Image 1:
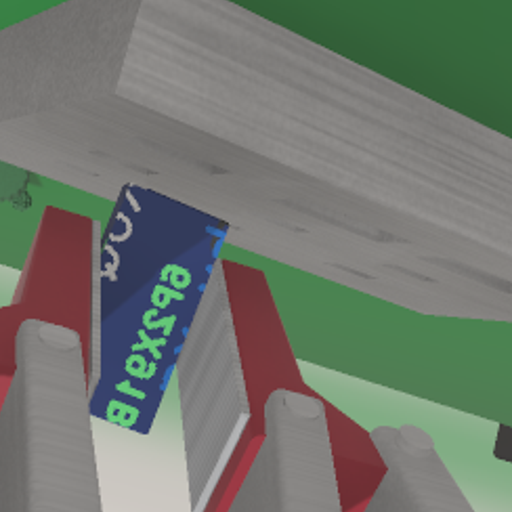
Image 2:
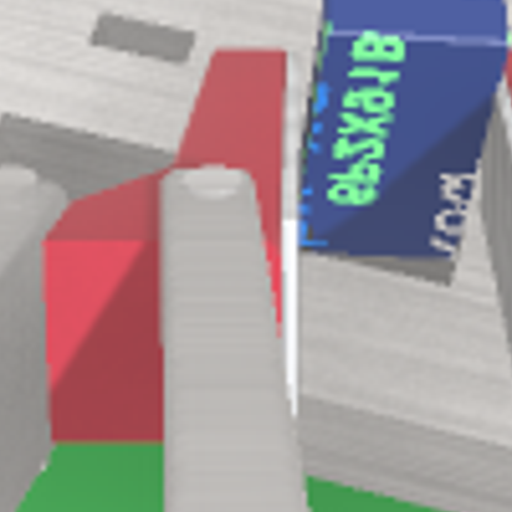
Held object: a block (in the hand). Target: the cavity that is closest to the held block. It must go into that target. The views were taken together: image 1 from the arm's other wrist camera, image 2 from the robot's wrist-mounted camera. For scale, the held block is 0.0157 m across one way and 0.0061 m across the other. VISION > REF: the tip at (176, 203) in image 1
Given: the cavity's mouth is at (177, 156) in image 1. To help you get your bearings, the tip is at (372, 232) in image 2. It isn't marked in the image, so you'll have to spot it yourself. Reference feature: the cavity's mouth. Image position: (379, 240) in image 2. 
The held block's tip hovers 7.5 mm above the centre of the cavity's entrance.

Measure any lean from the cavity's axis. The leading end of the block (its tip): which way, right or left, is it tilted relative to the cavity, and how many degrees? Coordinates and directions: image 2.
Left, 5°
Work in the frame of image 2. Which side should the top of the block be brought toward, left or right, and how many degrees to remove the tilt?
Left, 5°
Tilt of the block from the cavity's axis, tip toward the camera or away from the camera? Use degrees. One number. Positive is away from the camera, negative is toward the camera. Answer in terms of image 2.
-4
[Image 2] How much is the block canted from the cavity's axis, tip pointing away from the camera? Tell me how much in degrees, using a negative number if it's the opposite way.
-4
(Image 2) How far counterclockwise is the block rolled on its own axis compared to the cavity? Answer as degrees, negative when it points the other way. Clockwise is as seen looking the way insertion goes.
15
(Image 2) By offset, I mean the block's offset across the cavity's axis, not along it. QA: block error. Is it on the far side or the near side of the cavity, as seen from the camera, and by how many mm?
Near side, 3.7 mm
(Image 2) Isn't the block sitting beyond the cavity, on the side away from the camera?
No
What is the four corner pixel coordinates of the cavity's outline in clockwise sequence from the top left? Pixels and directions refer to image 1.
(120, 139), (140, 135), (233, 172), (210, 174)
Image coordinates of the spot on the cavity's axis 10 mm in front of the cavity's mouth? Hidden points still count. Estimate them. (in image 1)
(159, 219)
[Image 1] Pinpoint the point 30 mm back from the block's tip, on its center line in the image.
(100, 396)
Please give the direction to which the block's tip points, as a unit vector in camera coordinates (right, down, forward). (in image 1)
[0.36, -0.93, 0.10]
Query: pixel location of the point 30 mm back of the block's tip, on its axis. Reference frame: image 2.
(413, 32)
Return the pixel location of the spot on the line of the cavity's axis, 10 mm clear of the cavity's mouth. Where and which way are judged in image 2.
(382, 187)
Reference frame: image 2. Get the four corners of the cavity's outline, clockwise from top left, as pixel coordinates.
(311, 195), (464, 231), (450, 286), (294, 249)
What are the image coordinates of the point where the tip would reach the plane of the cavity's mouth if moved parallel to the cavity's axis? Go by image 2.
(370, 270)
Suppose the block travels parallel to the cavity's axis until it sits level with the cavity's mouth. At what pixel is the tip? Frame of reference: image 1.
(190, 154)
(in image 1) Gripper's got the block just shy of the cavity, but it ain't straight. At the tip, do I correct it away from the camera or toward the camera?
Away
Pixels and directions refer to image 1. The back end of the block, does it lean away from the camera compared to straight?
Yes
